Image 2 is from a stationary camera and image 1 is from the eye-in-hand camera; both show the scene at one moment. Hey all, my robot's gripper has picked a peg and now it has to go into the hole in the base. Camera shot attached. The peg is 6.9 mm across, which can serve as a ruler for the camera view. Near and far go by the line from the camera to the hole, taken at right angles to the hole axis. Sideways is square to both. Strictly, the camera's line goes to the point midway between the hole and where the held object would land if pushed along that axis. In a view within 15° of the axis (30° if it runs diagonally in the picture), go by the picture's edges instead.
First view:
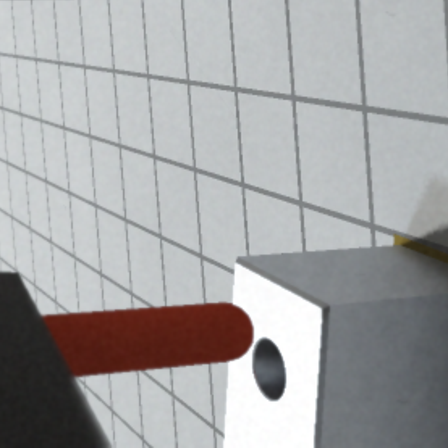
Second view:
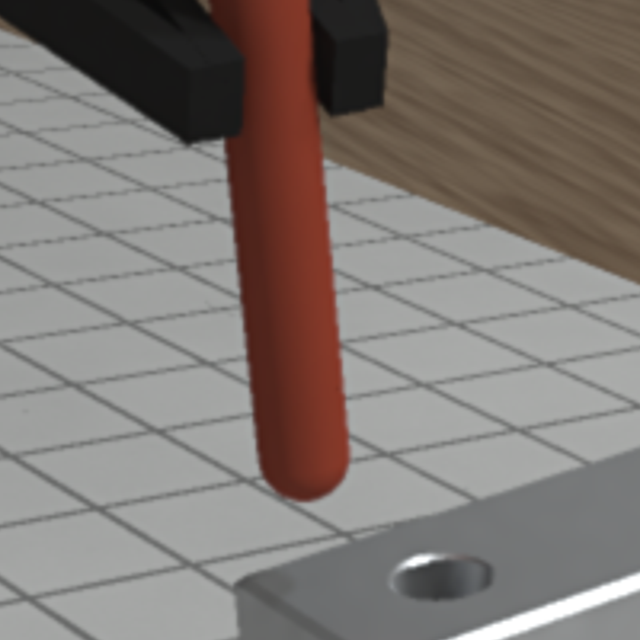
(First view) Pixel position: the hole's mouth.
[268, 369]
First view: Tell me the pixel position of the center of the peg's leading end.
[249, 329]
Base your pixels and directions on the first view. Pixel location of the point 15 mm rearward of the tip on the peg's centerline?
[141, 338]
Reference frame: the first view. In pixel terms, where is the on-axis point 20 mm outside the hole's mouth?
[132, 386]
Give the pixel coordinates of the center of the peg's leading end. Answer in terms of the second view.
[308, 497]
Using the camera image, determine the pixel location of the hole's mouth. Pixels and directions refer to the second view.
[441, 577]
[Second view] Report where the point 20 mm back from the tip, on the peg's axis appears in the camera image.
[283, 247]
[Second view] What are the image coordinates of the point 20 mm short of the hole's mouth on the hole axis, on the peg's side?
[427, 331]
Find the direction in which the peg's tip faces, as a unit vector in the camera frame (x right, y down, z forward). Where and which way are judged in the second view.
[0.07, 0.90, 0.42]
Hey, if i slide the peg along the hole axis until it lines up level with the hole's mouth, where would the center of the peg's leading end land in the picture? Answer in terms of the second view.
[314, 582]
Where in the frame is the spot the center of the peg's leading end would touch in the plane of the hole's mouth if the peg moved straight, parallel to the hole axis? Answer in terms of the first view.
[297, 324]
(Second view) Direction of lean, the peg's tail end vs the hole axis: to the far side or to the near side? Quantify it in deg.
1 degree to the near side
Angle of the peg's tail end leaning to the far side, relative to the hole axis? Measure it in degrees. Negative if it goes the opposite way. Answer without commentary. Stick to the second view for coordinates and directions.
-1
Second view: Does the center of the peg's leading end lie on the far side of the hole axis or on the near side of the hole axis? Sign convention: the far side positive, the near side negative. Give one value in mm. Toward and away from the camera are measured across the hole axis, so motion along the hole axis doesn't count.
+0.6
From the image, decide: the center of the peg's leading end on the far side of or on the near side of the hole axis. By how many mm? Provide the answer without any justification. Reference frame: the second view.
0.6 mm to the far side
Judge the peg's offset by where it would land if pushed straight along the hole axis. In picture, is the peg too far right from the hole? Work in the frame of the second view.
No
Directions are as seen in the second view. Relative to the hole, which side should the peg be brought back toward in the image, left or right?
Right
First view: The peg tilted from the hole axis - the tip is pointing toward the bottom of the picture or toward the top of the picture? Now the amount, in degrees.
1 degree down
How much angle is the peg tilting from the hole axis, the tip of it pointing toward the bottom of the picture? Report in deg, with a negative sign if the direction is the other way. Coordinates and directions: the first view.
+1
